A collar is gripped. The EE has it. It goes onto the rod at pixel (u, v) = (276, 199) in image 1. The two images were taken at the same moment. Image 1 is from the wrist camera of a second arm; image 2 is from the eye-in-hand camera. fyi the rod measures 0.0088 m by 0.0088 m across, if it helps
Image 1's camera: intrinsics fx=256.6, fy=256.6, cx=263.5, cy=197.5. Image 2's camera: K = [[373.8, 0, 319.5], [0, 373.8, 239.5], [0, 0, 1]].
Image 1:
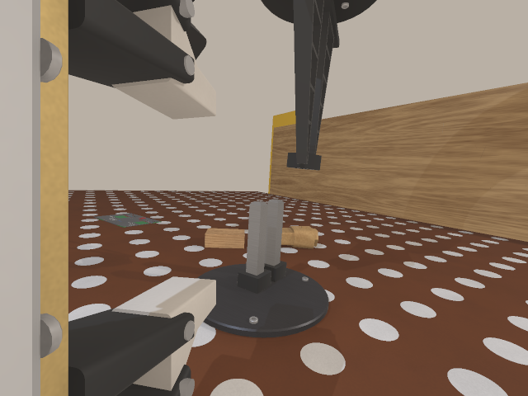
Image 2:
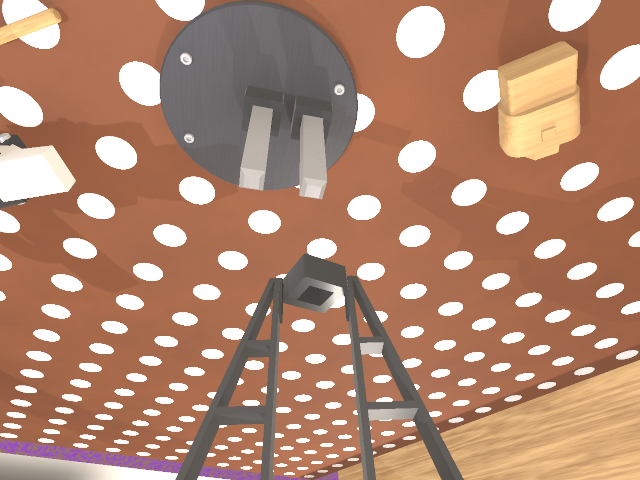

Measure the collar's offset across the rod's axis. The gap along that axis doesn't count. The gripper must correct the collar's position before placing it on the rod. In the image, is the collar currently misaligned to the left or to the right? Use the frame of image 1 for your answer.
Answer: To the right
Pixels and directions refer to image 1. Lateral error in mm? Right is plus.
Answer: 17.6 mm
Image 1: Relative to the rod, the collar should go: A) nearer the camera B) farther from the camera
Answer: B
